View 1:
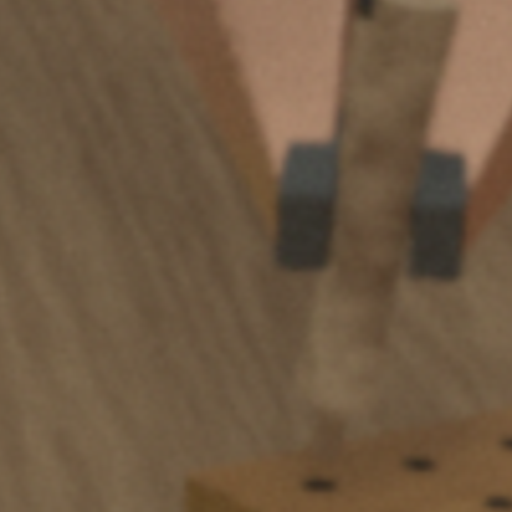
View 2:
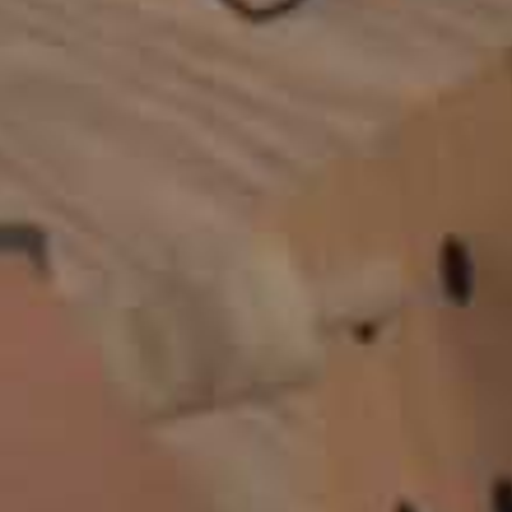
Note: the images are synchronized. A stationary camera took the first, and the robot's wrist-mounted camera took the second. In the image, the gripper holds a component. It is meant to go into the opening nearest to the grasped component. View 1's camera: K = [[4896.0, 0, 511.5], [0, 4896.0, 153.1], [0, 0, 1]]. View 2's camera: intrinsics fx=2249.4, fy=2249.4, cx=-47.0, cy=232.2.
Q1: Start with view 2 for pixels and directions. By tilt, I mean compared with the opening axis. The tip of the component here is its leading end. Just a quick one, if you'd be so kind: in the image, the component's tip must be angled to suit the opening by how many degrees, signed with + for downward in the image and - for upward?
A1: +7°
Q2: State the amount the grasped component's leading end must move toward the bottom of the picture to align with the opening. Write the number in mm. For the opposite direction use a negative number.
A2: -0.2
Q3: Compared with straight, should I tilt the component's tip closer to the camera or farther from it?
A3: Farther from the camera.
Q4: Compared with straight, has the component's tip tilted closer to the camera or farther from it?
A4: Closer to the camera.
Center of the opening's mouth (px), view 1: (319, 485)
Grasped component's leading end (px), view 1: (323, 454)
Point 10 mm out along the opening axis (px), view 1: (324, 403)
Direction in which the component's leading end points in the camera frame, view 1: [-0.21, 0.94, 0.27]
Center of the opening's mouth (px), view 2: (455, 270)
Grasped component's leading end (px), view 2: (397, 281)
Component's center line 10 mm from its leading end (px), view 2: (244, 323)
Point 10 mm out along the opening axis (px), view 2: (304, 292)
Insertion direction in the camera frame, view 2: [0.96, -0.13, 0.24]
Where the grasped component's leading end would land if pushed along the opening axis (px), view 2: (455, 273)
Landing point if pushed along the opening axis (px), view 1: (321, 485)
